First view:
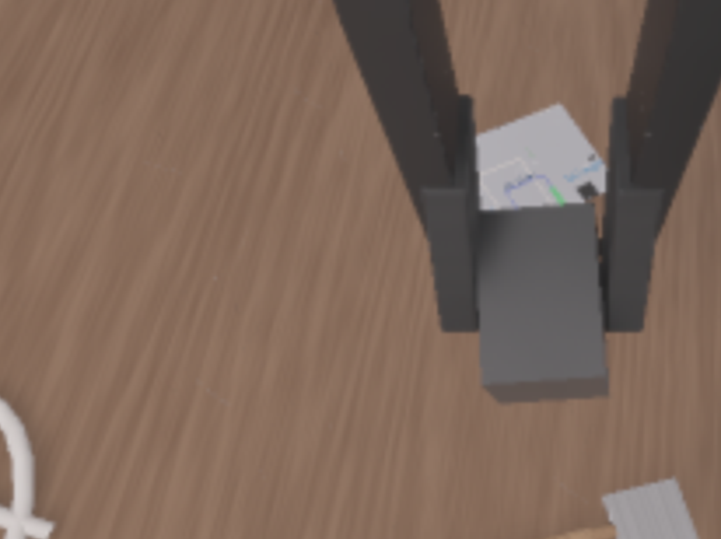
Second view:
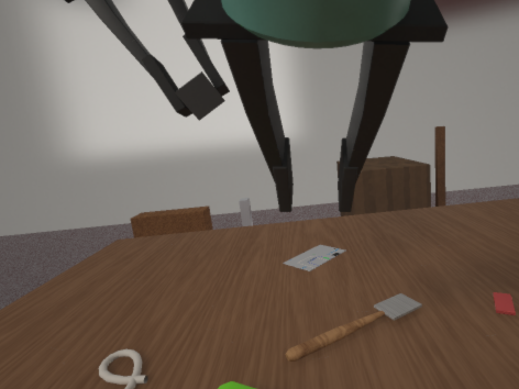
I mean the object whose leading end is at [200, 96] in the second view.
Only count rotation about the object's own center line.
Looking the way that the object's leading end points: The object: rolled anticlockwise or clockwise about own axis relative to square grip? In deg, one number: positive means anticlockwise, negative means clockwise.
-6
